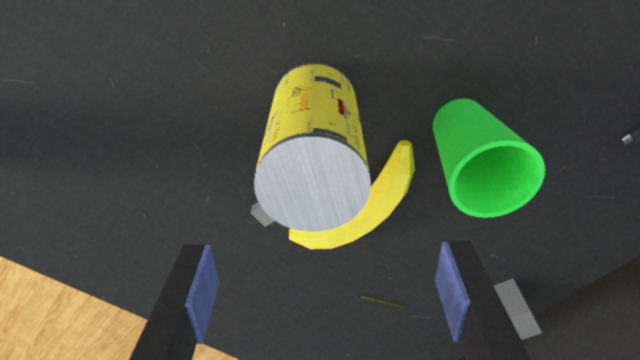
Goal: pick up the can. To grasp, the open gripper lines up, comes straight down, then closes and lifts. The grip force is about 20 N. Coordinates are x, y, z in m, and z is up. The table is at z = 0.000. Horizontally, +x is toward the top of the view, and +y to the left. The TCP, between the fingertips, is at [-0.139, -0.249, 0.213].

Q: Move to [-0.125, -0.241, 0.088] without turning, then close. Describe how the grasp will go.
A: The fingers miss it, and close on air.

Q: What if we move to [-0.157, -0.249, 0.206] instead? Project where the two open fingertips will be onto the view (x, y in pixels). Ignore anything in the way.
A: [226, 284] and [425, 282]

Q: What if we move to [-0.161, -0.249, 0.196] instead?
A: [232, 272] and [418, 269]
